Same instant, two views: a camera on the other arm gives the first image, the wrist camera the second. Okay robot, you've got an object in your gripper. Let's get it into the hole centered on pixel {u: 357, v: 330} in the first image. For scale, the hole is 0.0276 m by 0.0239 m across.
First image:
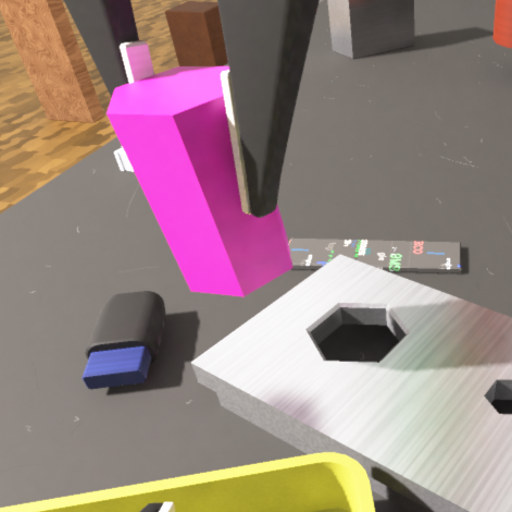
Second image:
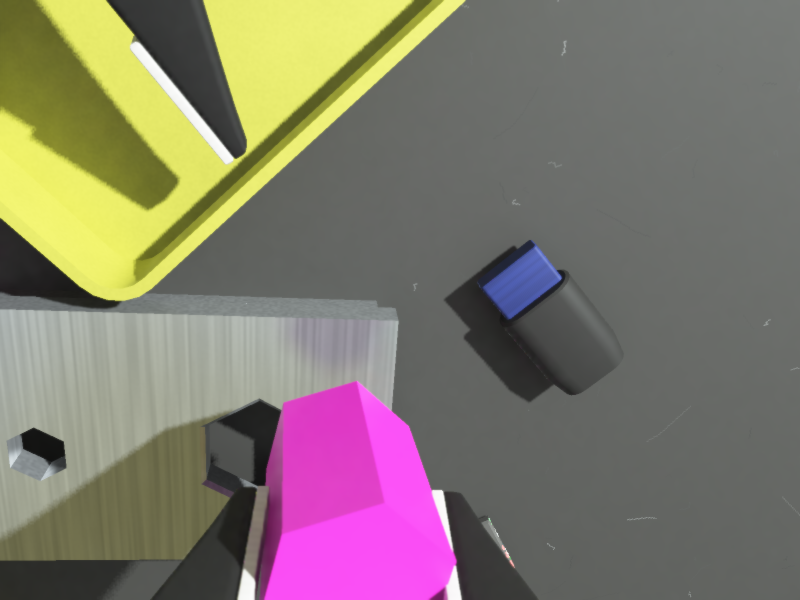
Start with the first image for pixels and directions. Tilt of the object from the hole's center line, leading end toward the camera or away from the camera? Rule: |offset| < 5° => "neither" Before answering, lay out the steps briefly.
If it were straight, the object would be seen about 59° from end-on
It's seen about 58° from end-on
Its rear end leans 59 - 58 = 1° toward the camera, so its leading end points away from the camera
Answer: neither
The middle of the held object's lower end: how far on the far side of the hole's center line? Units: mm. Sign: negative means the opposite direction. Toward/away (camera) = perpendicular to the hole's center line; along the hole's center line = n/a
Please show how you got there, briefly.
The first image: leading end at (241, 263), hole at (357, 330)
The second image: leading end at (338, 447), hole at (258, 456)
Let g be the gap along the axis, d the offset away from the first image's camera, and s the offset to the right in the first image
s ≈ -26.2 mm
In the first image it looks 18.6 mm out along the axis: 0.77 g + 0.63 d + 0.07 s = 18.6
In the second image it looks 14.0 mm across the axis (right is positive): 0.81 d - 0.59 s = 14.0
Solving: g = 28.0 mm, d = -1.8 mm
Answer: -1.8
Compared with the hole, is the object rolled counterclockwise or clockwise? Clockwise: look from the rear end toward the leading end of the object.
clockwise
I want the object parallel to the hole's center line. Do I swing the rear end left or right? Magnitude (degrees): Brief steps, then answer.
Leading end at (241, 263)
30 mm back along its center line: (194, 140)
If it were straight, that would be at (209, 136)
The difference has a component of 14.6 px left
At about 5.17 px/mm, that's 14.6 / 5.17 = 2.8 mm
Its rear end leans asin(2.8 / 30) = 5° that way, so its leading end points right
Answer: 5° right
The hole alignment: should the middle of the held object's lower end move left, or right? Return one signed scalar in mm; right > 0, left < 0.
26.2
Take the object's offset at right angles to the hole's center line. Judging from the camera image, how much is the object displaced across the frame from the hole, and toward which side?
26.2 mm toward the left
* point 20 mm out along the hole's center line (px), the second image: (250, 512)
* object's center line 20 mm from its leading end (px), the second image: (346, 508)
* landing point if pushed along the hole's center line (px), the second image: (335, 377)
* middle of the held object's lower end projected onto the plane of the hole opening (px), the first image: (263, 350)
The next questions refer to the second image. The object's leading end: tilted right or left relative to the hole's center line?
left
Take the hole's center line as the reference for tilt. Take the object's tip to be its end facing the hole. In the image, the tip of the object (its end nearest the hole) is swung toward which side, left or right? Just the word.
left
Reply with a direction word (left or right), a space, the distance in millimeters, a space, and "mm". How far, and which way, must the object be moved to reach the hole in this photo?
left 15.8 mm
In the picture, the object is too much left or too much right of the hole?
Too much right
